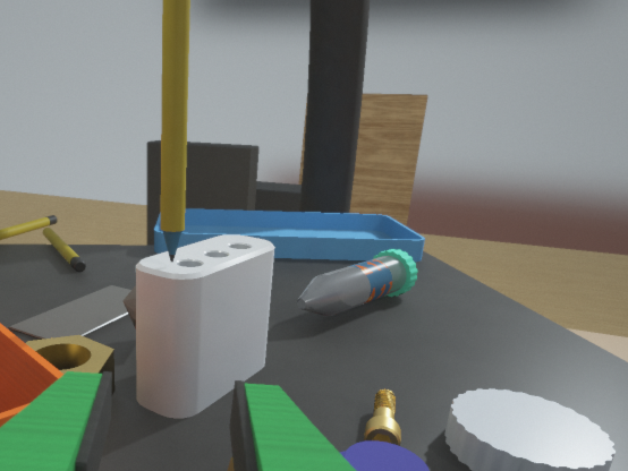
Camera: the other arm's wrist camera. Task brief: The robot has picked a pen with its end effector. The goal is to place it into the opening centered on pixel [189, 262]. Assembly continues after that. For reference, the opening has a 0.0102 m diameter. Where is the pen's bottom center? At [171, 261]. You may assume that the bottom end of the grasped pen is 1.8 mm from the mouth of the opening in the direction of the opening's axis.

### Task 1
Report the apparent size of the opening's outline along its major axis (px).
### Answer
26 px
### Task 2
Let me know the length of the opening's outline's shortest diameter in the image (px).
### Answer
7 px
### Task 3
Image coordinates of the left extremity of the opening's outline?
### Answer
[176, 262]
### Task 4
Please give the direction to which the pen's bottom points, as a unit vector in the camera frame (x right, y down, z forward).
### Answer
[-0.03, 0.94, 0.34]
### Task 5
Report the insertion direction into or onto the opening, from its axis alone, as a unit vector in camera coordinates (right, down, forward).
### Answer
[-0.03, 0.94, 0.34]
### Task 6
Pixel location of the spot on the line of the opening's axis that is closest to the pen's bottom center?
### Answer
[189, 258]
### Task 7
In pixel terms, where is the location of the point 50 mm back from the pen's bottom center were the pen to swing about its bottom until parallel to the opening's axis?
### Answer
[174, 124]
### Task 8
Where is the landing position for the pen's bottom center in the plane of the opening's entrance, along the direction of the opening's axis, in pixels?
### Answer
[171, 266]
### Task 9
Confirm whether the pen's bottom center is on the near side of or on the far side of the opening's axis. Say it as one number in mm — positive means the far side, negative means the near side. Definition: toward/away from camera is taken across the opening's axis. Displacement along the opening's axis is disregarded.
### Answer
-5
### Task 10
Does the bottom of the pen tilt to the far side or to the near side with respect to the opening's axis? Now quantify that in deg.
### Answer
0.0°
